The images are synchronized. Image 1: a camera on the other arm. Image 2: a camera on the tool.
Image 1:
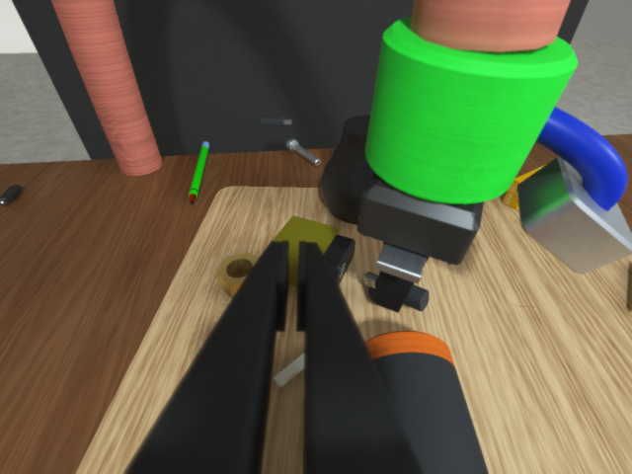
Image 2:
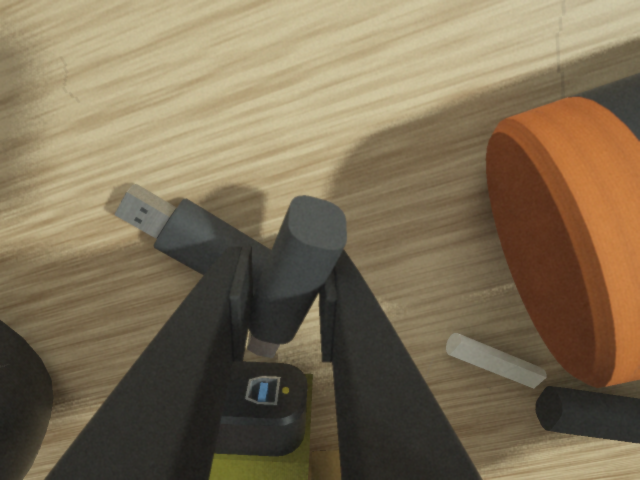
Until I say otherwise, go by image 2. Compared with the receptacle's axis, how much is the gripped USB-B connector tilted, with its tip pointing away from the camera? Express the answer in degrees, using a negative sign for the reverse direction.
15
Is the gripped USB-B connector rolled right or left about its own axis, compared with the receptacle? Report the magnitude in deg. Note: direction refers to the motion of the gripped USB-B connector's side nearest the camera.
right, 3°
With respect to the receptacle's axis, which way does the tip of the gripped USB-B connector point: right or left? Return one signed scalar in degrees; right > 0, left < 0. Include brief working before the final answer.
Tip at (261, 343)
30 mm back along its center line: (293, 274)
If it were straight, that would be at (257, 250)
The difference has a component of 33.6 px right
At about 4.37 px/mm, that's 33.6 / 4.37 = 7.7 mm
Its tail end leans asin(7.7 / 30) = 15° that way, so its tip points left
So: -15
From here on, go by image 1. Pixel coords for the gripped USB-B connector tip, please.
(366, 277)
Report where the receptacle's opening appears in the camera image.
(342, 269)
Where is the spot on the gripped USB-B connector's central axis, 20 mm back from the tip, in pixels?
(389, 286)
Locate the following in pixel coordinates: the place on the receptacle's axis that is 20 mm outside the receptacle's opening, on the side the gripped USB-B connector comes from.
(367, 277)
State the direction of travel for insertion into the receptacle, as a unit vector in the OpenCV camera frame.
[-0.92, -0.26, 0.31]
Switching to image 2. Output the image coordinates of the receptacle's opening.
(262, 389)
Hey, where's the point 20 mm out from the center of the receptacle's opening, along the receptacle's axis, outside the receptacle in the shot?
(261, 340)
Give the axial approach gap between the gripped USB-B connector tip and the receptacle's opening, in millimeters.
18.9 mm
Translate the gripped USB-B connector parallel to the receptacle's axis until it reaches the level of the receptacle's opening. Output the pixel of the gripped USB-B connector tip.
(262, 389)
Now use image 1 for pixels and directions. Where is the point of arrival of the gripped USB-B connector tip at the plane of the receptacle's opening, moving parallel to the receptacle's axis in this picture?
(342, 269)
